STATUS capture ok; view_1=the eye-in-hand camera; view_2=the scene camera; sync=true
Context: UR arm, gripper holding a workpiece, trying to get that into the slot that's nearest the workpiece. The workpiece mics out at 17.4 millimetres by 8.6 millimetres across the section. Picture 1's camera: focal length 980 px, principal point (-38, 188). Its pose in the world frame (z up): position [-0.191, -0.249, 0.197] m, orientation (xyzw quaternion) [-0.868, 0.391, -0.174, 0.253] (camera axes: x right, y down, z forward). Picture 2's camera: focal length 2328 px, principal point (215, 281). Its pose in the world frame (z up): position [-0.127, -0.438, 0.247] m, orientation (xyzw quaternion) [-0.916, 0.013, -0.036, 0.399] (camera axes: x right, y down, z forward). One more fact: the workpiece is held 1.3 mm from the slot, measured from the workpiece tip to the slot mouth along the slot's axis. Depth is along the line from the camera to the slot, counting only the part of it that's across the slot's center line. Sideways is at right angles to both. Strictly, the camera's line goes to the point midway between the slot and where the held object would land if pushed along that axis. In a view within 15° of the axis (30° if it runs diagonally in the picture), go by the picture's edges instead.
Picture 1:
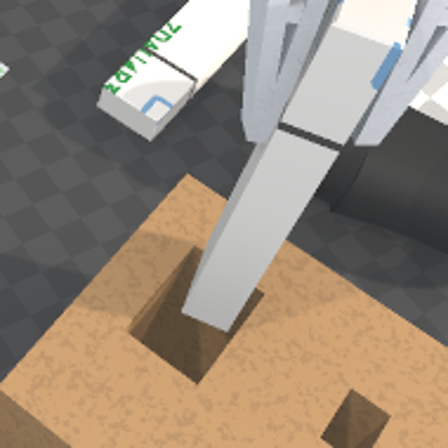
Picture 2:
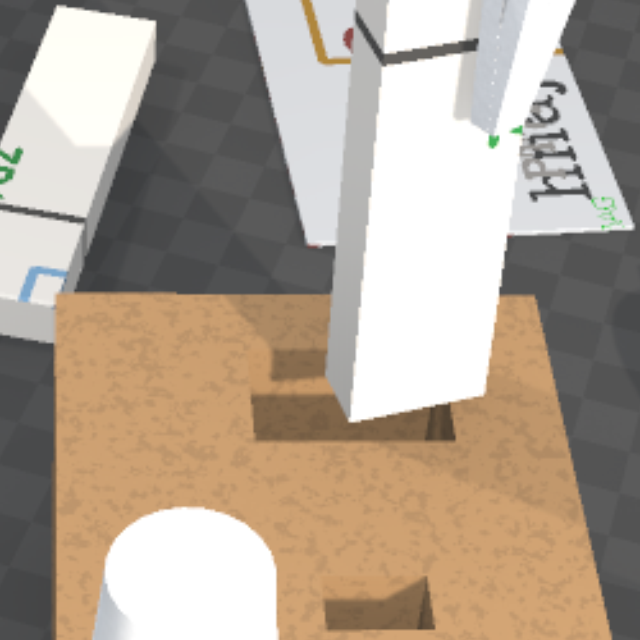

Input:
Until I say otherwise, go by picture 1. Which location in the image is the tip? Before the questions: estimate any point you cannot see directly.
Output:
(216, 285)
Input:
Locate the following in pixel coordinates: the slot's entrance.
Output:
(196, 311)
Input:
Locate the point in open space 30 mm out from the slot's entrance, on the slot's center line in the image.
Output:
(253, 221)
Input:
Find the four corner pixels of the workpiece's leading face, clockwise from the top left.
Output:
(209, 243), (248, 259), (224, 330), (183, 312)
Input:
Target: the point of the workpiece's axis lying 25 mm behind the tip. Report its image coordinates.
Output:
(259, 209)
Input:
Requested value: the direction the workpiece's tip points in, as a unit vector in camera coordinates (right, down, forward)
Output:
[-0.06, 0.57, 0.82]
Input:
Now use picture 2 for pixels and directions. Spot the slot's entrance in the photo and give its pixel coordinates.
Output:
(349, 394)
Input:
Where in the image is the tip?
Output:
(404, 387)
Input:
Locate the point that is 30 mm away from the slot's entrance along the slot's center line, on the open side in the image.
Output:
(374, 210)
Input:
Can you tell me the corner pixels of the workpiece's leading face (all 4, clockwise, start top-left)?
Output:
(330, 379), (454, 354), (478, 395), (351, 422)
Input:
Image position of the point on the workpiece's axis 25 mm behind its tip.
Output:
(421, 231)
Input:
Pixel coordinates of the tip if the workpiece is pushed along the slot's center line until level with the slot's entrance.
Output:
(402, 395)
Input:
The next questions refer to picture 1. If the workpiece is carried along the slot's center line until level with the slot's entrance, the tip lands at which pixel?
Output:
(214, 288)
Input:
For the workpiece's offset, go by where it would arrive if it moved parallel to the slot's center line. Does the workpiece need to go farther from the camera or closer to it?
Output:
Closer to the camera, by 6.5 mm.
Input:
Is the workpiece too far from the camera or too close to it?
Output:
Too far from the camera, by 6.5 mm.
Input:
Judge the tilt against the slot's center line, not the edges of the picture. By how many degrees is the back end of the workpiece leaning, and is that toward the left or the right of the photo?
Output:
2°, toward the left.
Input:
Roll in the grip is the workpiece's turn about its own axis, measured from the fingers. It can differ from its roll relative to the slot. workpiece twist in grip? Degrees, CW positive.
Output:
+24°
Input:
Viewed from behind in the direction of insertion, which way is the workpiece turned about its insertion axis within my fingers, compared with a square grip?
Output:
Clockwise
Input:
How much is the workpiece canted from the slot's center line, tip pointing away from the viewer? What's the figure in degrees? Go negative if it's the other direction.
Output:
1
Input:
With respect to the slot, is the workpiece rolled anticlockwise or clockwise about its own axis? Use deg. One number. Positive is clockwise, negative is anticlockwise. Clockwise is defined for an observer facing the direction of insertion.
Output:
-14
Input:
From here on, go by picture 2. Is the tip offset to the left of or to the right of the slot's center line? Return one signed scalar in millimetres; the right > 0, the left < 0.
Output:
6.4
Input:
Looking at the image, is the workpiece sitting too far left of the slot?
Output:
No
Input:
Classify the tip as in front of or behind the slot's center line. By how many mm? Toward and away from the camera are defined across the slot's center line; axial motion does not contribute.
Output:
behind, 1.3 mm
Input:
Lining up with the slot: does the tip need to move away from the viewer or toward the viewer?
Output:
toward
